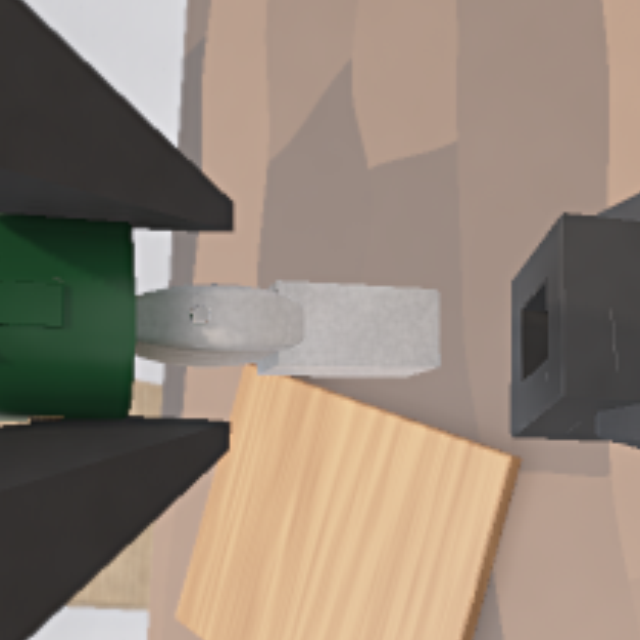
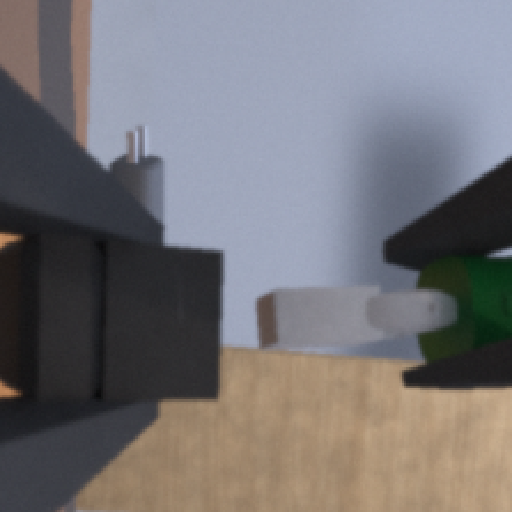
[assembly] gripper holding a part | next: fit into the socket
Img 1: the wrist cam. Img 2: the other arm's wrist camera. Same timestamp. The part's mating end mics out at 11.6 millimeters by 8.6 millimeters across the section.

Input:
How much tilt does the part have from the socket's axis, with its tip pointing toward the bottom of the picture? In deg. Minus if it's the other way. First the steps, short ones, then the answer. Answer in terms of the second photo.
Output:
Tip at (266, 320)
30 mm back along its center line: (437, 313)
If it were straight, that would be at (423, 327)
The difference has a component of 14.2 px toward the top of the picture
At about 5.69 px/mm, that's 14.2 / 5.69 = 2.5 mm
Its rear end leans asin(2.5 / 30) = 5° that way, so its tip points toward the bottom of the picture
Answer: 5
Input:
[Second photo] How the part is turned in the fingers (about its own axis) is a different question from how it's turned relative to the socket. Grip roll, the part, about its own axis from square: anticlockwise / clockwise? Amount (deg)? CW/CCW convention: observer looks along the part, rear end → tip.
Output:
anticlockwise, 9 deg
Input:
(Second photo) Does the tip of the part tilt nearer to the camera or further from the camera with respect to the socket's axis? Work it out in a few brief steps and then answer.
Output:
Tip at (266, 320)
30 mm back along its center line: (437, 313)
If it were straight, that would be at (423, 327)
The difference has a component of 15.5 px nearer to the camera
At about 3.27 px/mm, that's 15.5 / 3.27 = 4.7 mm
Its rear end leans asin(4.7 / 30) = 9° that way, so its tip points further from the camera
Answer: further
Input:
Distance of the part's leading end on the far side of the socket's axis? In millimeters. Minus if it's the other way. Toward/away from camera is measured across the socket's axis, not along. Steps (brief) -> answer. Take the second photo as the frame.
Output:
The second photo: tip at (266, 320), socket at (192, 323)
The first photo: tip at (423, 335), socket at (533, 332)
Let g be the gap along the axis, d the offset away from the second photo's camera, and s the offset downward in the second photo
s ≈ -0.8 mm
In the second photo it looks 11.0 mm out along the axis: 0.94 g - 0.34 d = 11.0
In the first photo it looks 12.3 mm out along the axis: 0.97 g + 0.23 d + 0.07 s = 12.3
Solving: g = 12.3 mm, d = 1.7 mm
Answer: 1.7
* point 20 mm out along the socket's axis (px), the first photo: (356, 318)
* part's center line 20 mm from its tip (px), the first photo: (239, 328)
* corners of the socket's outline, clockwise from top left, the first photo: (546, 278), (546, 356), (520, 382), (520, 309)
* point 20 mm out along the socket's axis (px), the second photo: (315, 328)
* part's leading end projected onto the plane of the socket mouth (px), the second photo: (188, 317)
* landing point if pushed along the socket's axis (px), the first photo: (529, 343)
